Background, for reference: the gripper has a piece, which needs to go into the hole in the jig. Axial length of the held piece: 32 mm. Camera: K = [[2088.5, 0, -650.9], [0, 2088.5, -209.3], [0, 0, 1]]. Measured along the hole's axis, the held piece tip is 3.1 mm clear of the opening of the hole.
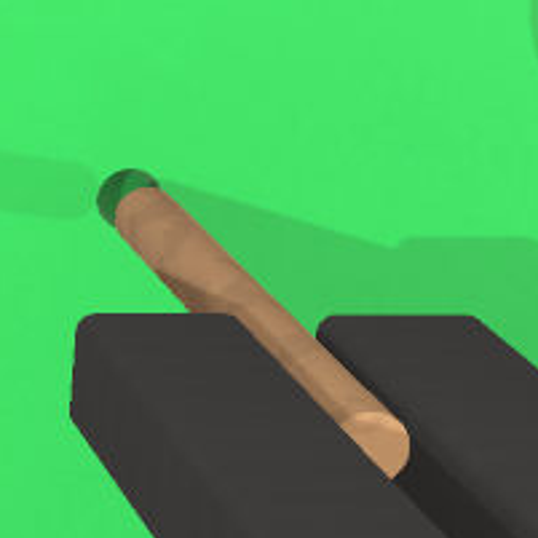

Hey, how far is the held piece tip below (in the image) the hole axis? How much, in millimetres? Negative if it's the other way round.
0

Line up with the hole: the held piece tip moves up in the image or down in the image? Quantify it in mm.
0 mm

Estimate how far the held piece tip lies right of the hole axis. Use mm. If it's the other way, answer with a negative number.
0

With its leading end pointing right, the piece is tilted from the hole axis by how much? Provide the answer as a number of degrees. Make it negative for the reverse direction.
0

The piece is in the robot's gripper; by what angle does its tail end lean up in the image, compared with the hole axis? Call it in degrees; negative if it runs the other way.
0
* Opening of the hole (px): [129, 199]
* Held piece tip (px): [146, 216]
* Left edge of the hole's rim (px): [97, 199]
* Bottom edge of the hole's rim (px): [127, 230]
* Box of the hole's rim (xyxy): [96, 168, 161, 230]
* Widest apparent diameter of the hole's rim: 66 px
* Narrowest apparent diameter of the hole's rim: 60 px
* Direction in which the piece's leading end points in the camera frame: [0.00, -0.19, 0.98]
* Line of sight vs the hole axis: 30°
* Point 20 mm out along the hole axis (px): [250, 324]
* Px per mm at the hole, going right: 14.2
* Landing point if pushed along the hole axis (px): [129, 199]
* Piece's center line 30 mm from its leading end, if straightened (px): [353, 430]
